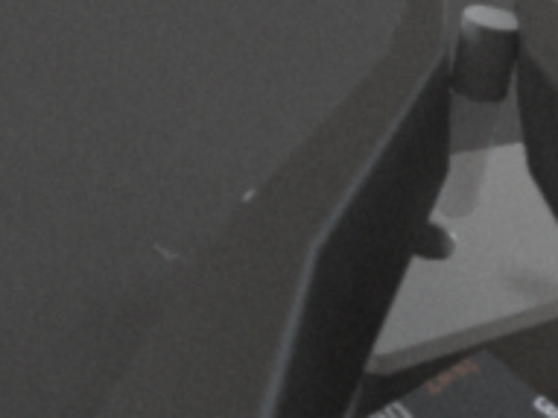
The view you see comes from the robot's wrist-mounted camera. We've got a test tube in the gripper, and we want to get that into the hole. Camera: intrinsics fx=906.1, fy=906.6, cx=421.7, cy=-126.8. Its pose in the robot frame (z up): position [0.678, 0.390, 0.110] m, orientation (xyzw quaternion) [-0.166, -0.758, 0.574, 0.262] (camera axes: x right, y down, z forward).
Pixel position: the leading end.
[451, 213]
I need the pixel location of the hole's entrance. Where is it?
[426, 238]
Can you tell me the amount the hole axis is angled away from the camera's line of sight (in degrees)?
57°
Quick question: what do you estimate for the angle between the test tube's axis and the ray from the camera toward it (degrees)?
59°
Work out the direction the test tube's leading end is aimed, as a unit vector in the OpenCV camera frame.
[-0.18, 0.96, 0.19]
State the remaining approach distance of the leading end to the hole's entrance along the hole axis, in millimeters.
6.9 mm
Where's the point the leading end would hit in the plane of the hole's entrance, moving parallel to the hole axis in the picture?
[443, 249]
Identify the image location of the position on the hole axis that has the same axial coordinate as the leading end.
[434, 203]
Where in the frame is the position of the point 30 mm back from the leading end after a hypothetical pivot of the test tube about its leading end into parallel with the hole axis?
[490, 52]
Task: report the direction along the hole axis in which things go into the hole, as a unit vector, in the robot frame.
[0.00, 0.00, -1.00]
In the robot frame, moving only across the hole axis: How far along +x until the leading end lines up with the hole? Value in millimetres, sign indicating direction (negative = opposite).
1.3
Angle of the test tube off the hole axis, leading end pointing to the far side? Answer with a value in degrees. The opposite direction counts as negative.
-1
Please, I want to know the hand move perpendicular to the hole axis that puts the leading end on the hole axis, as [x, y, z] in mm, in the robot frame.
[1.3, -3.5, 0.0]
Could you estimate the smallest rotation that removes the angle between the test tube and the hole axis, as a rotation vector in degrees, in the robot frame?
[-1, -1, 0]
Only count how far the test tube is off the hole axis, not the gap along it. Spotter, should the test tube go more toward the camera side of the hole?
No
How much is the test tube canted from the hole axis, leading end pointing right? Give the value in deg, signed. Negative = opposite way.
1
